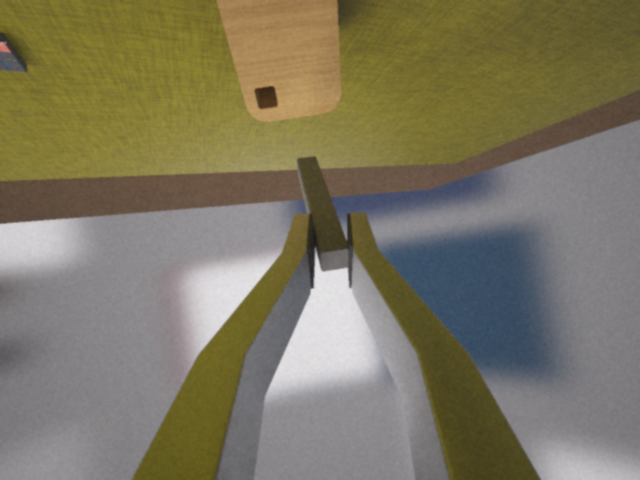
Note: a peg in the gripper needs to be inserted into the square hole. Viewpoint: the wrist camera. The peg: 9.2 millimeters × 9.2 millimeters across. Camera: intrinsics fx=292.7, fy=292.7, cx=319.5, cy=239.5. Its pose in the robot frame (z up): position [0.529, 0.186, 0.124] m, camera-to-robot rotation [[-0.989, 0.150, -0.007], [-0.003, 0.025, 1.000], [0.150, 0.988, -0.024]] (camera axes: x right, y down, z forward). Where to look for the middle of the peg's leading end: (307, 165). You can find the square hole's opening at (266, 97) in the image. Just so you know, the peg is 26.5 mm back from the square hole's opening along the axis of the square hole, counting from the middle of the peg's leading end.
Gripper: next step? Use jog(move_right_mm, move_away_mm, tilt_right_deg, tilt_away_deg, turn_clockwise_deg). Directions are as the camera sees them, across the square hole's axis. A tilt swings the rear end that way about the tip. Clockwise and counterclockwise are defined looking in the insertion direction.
jog(-16.2, -21.0, -3, 5, -4)
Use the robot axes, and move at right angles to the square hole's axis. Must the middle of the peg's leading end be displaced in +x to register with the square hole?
Yes
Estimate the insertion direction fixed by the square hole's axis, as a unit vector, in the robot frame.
[0.00, 0.66, -0.75]
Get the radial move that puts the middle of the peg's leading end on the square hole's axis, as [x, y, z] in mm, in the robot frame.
[13.9, -16.9, -15.0]
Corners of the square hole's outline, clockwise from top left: (253, 88), (274, 85), (278, 106), (259, 109)
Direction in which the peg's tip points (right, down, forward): [-0.17, -0.65, 0.74]
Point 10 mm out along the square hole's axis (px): (266, 106)
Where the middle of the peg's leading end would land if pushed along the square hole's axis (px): (302, 138)
